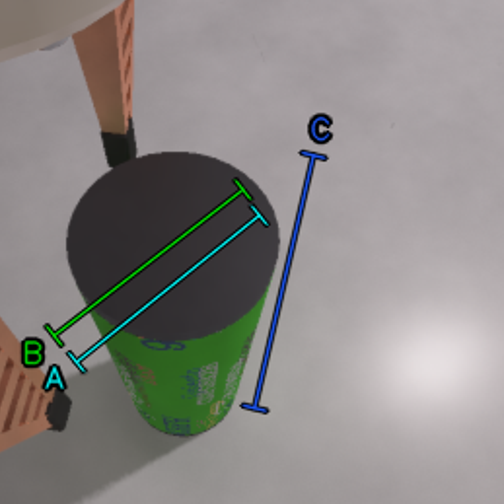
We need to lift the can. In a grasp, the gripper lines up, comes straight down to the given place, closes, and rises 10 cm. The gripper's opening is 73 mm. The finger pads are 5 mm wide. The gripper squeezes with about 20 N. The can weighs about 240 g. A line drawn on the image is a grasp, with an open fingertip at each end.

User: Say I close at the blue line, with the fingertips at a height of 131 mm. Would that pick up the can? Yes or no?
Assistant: No
